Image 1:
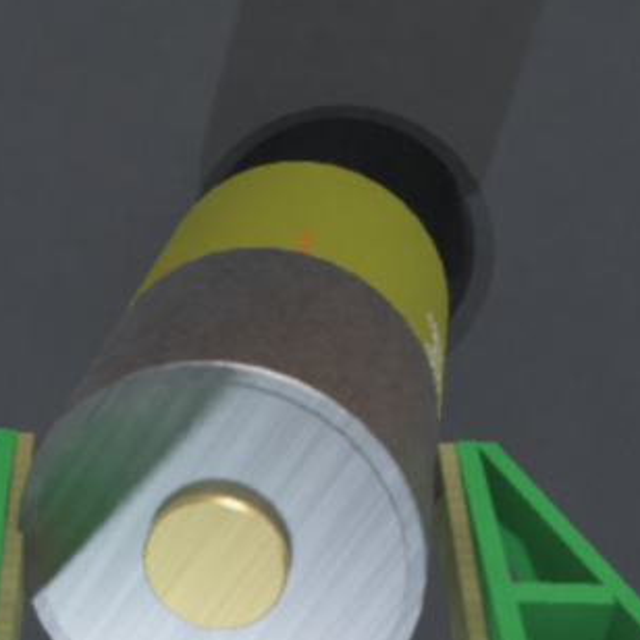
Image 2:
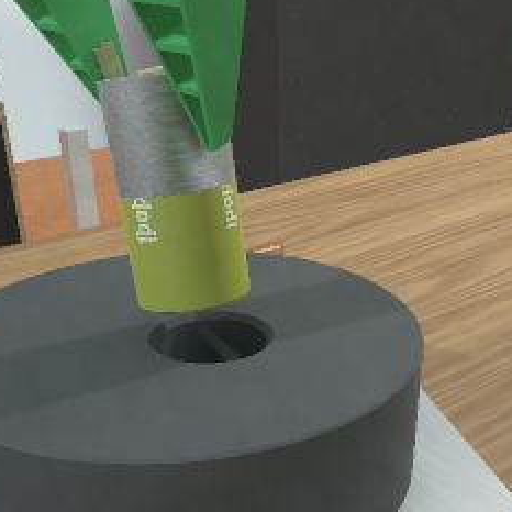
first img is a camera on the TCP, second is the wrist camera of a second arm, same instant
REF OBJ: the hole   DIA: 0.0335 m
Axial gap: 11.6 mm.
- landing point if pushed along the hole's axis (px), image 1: (298, 267)
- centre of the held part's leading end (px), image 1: (302, 299)
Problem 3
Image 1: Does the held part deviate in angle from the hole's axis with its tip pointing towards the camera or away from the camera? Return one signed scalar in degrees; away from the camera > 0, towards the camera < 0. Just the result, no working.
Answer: 2
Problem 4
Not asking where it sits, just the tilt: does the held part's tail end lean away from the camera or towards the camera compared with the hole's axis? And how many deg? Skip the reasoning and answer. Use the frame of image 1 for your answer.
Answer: 2° towards
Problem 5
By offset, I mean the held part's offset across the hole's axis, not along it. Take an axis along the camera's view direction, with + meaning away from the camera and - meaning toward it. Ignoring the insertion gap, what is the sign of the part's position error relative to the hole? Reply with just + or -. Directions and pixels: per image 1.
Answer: +
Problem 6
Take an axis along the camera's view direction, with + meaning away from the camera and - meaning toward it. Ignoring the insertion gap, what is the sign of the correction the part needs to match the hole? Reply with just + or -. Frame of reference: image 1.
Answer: -
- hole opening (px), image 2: (211, 335)
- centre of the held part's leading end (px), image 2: (194, 296)
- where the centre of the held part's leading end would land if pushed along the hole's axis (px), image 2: (196, 332)
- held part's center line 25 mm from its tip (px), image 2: (180, 210)
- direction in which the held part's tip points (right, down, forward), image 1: [0.19, -0.27, 0.95]
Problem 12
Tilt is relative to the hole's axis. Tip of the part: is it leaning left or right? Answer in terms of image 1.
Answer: Right.
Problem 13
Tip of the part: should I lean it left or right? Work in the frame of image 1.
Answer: Left.
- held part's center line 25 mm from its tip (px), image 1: (274, 383)
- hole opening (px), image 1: (339, 255)
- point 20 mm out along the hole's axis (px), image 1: (350, 313)
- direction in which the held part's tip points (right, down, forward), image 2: [0.12, 0.91, 0.40]
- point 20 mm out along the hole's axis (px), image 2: (207, 271)
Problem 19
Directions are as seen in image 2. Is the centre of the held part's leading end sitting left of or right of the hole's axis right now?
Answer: left
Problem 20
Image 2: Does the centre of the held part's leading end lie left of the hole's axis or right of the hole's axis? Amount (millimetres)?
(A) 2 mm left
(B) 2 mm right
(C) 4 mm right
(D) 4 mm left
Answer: D
